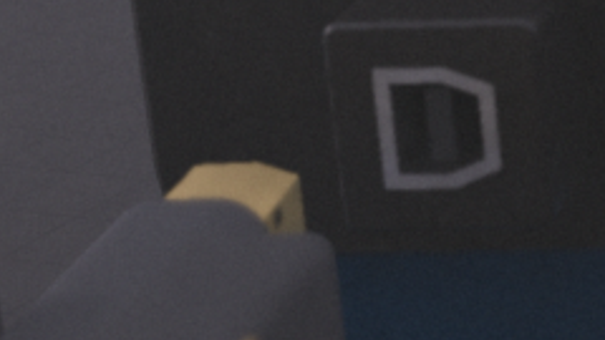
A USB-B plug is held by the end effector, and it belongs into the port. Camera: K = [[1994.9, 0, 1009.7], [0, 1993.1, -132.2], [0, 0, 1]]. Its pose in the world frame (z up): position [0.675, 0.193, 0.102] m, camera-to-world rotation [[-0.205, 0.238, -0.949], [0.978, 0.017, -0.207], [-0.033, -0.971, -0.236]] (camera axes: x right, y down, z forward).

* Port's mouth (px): [438, 128]
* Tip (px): [254, 212]
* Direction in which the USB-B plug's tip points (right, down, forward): [-0.05, -0.21, 0.98]
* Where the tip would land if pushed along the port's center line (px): [347, 116]

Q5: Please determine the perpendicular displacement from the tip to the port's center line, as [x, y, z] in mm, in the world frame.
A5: [-1.4, 7.4, -1.3]

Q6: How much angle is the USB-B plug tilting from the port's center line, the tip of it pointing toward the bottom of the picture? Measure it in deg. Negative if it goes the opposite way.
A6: 1

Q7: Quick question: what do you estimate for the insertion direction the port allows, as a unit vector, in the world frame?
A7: [-0.98, -0.18, 0.00]

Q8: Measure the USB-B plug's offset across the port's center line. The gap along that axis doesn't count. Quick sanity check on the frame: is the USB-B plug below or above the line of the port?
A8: Above

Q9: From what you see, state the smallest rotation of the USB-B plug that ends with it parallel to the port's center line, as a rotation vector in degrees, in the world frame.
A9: [0, 1, -5]

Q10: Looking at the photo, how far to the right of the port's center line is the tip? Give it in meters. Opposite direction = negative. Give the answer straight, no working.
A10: -0.0076

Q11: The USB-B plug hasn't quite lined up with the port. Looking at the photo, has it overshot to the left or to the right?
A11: It has overshot to the left.

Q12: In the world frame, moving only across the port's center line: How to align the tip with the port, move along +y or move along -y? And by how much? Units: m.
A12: 0.0074 m +y
